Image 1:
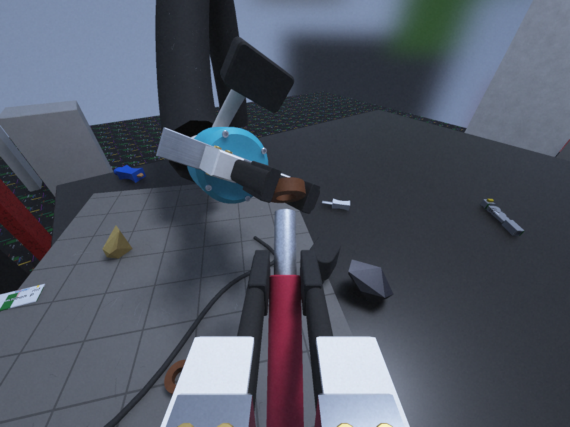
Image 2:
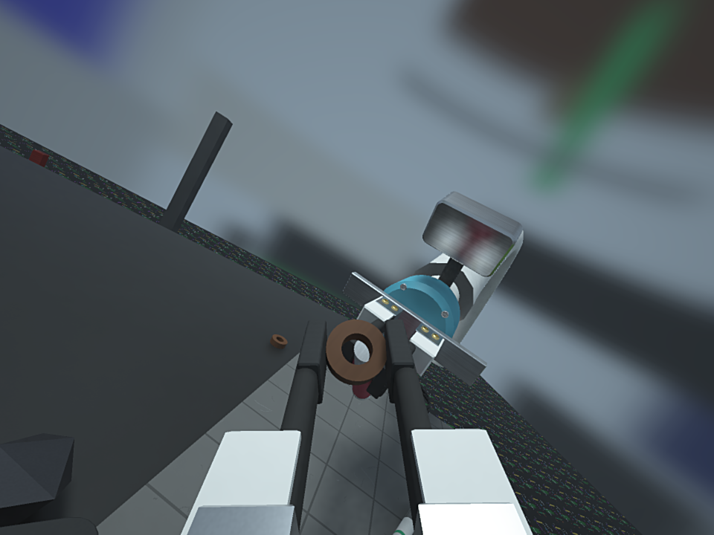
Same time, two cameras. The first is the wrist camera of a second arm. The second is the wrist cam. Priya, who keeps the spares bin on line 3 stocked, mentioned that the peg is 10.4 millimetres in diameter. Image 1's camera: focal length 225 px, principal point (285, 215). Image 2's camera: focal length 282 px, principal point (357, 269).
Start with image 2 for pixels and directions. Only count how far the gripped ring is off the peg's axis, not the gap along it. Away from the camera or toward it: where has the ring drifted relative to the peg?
Toward it
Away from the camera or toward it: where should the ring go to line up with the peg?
Away from it
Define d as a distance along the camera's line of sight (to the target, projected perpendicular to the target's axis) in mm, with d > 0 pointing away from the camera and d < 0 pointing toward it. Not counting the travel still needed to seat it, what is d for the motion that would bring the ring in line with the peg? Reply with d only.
5.5
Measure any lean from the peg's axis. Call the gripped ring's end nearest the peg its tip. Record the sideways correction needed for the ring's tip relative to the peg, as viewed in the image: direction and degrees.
Right, 7.7°
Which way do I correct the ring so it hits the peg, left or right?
right
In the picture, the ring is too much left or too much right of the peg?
Too much left
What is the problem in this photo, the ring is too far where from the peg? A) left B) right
A
